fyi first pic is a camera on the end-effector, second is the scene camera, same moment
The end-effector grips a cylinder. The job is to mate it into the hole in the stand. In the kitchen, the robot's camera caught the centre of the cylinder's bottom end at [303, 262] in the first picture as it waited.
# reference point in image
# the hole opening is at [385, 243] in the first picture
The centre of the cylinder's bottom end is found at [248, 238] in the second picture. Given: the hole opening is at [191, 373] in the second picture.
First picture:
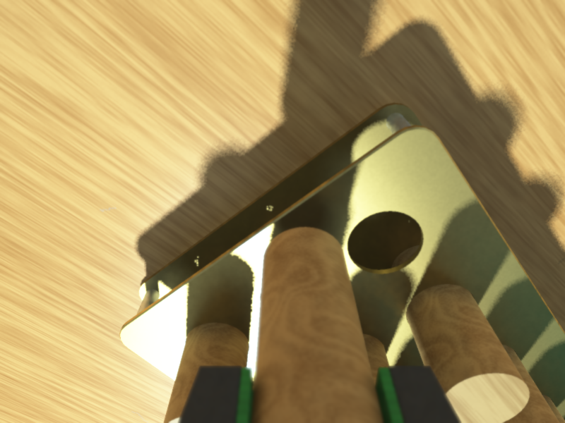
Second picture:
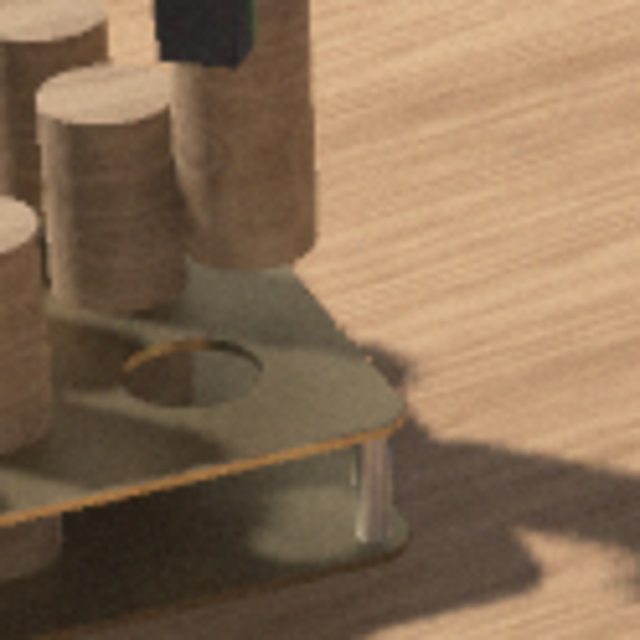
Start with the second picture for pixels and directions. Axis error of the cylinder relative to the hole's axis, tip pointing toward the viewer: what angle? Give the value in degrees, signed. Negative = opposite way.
0
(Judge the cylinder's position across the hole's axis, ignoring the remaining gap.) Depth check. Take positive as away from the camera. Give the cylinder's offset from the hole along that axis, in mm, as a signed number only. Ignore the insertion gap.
+21
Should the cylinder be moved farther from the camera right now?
No
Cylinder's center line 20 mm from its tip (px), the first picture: [308, 319]
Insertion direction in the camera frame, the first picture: [0.00, -0.49, 0.87]
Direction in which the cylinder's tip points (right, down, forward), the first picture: [0.00, -0.49, 0.87]
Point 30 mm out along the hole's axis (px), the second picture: [179, 186]
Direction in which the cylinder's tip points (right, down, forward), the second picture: [0.03, 0.87, 0.49]
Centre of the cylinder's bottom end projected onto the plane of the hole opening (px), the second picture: [252, 301]
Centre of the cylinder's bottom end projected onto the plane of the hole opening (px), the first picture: [302, 239]
